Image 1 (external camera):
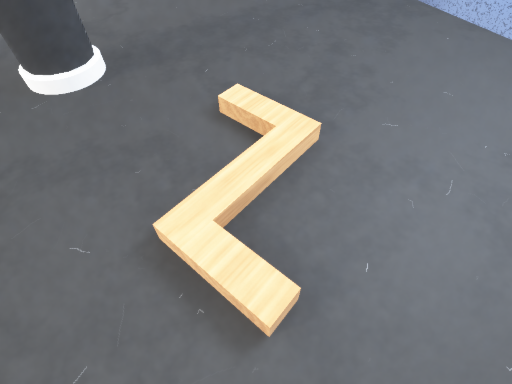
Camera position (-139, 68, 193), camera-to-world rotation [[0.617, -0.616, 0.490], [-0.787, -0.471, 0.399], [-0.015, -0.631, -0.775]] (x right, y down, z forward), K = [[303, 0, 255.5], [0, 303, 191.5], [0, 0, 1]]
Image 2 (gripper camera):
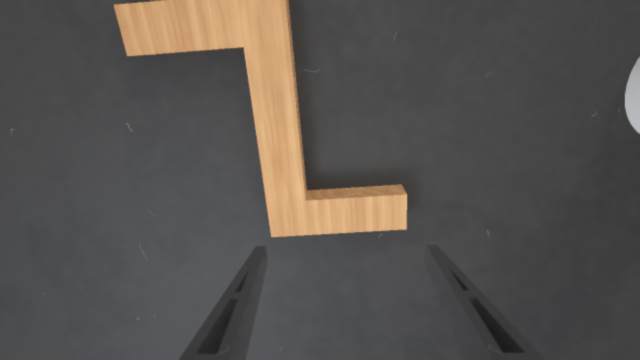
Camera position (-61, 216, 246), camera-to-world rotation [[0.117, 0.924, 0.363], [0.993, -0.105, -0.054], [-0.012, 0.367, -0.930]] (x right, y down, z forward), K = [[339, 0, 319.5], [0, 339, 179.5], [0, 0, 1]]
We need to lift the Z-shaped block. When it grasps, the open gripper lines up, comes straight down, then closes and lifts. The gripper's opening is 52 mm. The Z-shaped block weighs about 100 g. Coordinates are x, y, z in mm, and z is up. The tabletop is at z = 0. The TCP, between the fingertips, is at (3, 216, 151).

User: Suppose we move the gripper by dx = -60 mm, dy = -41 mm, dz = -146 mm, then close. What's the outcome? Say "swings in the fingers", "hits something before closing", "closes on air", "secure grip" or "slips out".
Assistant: secure grip
